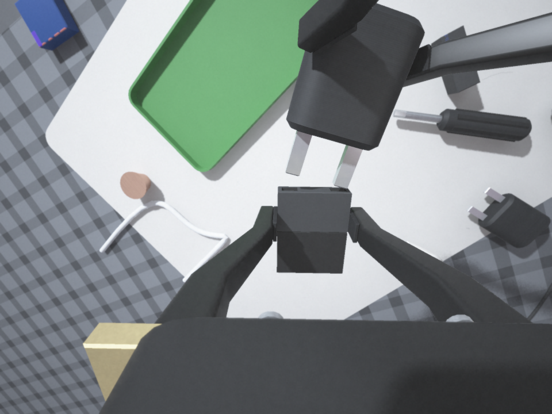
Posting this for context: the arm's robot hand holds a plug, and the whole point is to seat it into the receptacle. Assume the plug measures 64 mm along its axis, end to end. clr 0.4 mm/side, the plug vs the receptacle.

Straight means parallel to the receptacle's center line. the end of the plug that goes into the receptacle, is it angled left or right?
left
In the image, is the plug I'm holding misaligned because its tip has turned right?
No
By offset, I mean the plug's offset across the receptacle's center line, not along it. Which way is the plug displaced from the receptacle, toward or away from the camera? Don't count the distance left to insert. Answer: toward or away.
toward
